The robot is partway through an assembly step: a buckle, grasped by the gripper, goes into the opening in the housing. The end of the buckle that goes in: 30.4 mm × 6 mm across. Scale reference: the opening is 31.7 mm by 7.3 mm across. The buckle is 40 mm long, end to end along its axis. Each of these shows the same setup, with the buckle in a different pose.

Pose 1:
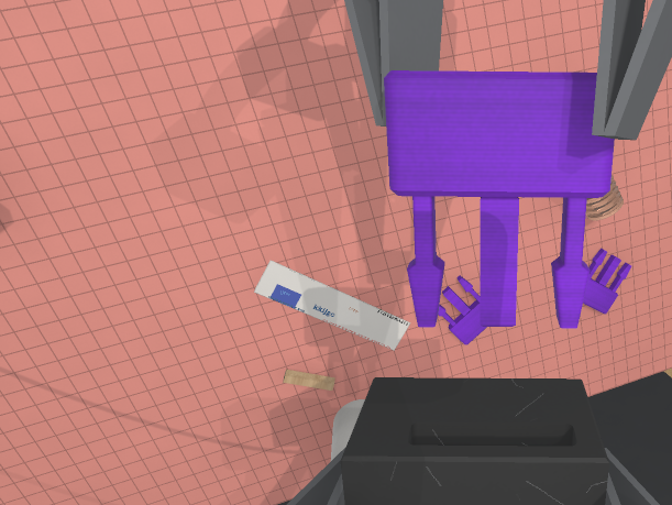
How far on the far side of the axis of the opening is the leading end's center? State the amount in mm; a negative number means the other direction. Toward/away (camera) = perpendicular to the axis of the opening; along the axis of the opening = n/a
0
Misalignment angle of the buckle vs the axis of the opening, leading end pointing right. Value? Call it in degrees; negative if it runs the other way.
0
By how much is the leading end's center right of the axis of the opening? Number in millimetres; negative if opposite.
1
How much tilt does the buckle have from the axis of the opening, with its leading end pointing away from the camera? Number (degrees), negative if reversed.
0
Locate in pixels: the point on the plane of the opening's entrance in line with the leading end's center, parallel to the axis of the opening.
(495, 433)

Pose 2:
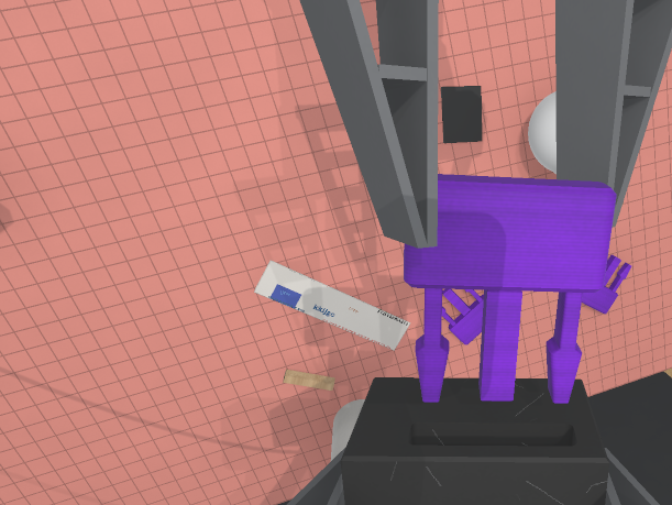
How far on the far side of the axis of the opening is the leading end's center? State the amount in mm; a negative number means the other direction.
2
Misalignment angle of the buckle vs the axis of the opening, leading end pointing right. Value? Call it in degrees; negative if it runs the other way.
-3
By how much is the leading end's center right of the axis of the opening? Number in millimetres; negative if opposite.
0
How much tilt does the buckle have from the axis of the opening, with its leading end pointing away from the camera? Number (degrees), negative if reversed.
0
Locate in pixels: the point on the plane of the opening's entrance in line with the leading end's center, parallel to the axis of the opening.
(494, 426)

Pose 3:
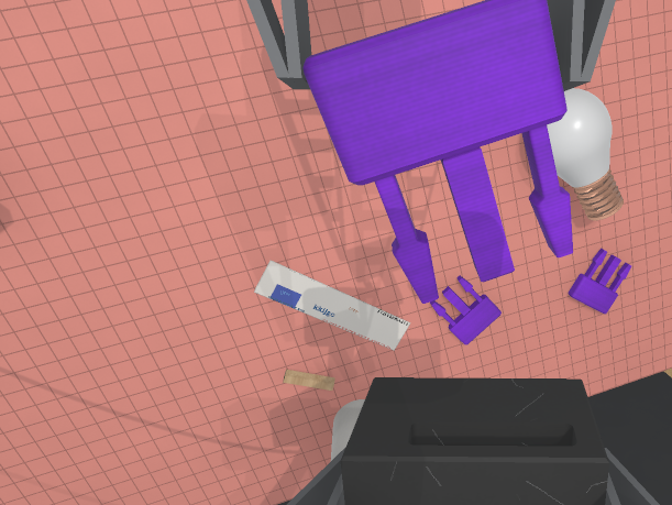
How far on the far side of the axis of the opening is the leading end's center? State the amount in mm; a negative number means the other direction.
3
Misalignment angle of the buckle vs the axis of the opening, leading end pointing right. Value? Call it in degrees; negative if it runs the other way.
15
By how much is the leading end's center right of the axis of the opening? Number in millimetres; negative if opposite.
0
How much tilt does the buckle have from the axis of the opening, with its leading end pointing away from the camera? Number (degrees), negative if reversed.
11
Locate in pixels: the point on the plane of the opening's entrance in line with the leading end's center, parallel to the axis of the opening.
(492, 425)
